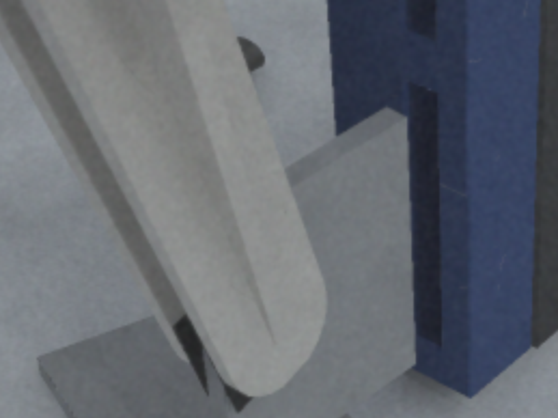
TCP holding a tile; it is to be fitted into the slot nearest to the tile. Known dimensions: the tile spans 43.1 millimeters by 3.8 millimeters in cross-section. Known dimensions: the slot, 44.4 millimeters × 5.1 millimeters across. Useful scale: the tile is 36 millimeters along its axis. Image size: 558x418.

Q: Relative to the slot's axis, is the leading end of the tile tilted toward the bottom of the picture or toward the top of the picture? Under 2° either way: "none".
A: down
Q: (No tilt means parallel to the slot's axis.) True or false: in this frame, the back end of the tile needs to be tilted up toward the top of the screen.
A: False
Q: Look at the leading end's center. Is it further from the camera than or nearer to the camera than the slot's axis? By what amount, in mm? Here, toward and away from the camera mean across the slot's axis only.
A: 1 mm nearer
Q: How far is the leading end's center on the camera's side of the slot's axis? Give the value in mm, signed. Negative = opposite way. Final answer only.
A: 1
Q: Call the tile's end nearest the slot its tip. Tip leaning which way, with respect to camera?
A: Toward the camera.
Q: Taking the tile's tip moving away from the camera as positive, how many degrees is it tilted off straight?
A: -3°
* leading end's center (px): (402, 242)
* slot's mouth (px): (423, 223)
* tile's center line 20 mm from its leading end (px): (301, 308)
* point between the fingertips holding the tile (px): (267, 355)
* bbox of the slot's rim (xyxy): [405, 83, 439, 349]
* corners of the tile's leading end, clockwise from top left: (387, 106), (407, 116), (416, 363), (398, 352)
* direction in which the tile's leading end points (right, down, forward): [0.69, -0.53, 0.50]
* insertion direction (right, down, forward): [0.64, -0.55, 0.53]
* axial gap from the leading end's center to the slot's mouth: 5 mm
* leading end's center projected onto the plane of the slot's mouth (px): (426, 224)
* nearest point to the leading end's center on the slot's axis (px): (399, 241)
